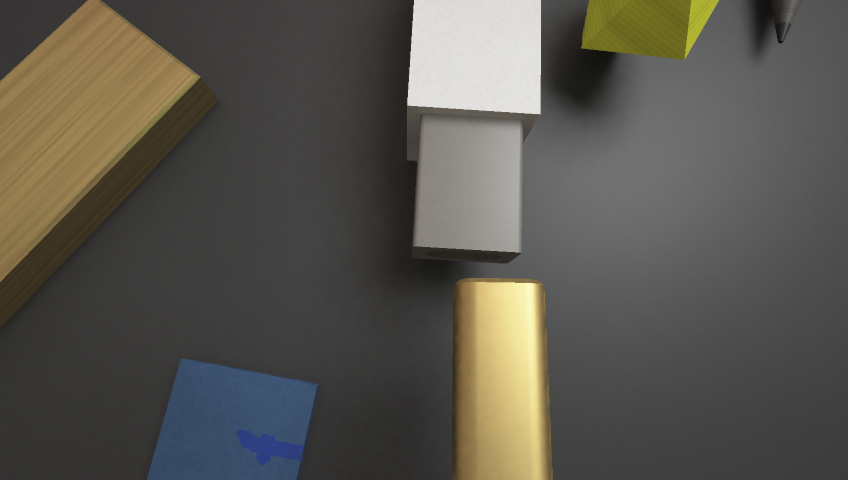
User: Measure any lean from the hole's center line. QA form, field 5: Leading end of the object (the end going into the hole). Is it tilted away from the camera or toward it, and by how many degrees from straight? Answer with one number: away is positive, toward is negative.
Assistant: 3°
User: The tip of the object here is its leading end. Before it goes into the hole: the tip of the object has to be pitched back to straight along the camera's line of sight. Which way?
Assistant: Toward the lens
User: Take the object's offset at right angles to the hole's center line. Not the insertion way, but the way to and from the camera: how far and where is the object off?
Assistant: 12.1 mm too close to the camera
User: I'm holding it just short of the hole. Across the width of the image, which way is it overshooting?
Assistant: To the right.
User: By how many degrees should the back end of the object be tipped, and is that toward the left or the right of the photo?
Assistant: 2°, toward the left.
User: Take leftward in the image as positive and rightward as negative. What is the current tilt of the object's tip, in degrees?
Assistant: 2°
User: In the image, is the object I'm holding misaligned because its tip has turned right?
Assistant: No
